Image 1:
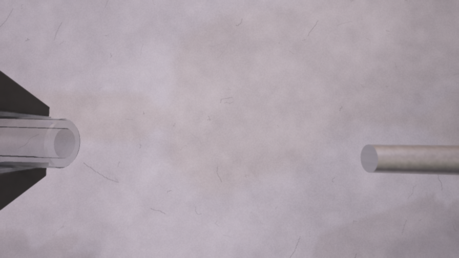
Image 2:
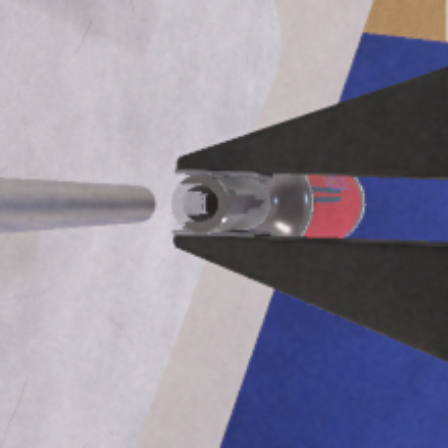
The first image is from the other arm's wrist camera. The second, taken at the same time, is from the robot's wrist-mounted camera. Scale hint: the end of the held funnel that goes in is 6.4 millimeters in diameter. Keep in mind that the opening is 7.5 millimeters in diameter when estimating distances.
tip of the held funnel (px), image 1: [368, 158]
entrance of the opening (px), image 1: [65, 143]
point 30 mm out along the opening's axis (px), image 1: [186, 146]
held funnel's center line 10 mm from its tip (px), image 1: [420, 159]
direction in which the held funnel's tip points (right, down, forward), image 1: [-1.00, -0.02, -0.06]
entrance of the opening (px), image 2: [200, 203]
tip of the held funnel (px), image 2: [137, 204]
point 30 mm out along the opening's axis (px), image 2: [144, 204]
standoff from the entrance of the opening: 66.4 mm
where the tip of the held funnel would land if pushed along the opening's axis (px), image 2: [263, 203]
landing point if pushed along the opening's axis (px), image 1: [18, 147]
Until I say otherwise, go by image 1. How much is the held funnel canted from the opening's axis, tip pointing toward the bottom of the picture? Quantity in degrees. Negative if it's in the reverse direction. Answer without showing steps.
1
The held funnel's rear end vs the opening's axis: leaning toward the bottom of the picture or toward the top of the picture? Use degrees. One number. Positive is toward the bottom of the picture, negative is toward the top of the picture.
-1
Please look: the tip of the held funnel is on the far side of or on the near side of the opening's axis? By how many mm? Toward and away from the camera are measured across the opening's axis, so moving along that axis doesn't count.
near side, 12.8 mm
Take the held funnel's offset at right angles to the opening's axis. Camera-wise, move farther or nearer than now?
Farther
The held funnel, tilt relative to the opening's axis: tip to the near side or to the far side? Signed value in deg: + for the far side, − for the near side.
-6
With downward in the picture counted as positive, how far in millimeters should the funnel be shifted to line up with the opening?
-1.3 mm
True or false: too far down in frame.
True
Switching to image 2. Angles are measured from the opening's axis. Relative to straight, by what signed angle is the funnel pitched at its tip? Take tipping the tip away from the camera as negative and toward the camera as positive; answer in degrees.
+6°
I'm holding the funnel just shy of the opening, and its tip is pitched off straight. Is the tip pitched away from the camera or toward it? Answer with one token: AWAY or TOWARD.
TOWARD
